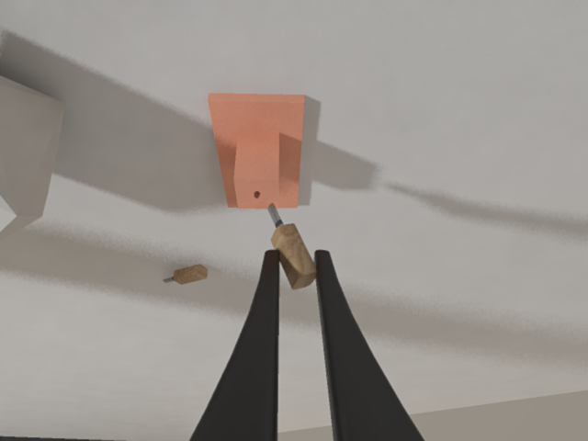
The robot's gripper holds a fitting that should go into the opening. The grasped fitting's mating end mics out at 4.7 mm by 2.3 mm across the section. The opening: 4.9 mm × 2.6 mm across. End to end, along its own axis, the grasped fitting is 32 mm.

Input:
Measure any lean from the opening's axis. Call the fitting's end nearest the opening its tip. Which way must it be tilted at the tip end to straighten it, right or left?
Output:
right
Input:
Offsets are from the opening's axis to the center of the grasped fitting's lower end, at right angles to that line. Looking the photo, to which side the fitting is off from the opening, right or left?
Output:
Right
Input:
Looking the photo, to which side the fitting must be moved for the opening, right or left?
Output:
Left
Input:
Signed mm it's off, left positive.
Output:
-5.2 mm
